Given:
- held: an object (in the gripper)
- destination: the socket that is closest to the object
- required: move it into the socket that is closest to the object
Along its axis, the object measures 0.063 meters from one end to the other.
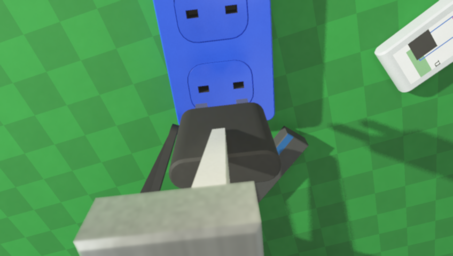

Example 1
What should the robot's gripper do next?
It's lined up and straight, so guide it straight in.
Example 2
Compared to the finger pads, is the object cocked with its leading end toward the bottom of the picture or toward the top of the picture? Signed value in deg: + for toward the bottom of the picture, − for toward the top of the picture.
0
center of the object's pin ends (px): [221, 104]
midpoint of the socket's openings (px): [221, 87]
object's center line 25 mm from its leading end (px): [222, 124]
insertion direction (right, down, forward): [-0.03, -0.47, 0.88]
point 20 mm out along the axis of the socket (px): [221, 99]
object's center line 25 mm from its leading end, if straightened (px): [222, 124]
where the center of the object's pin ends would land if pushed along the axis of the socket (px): [221, 87]
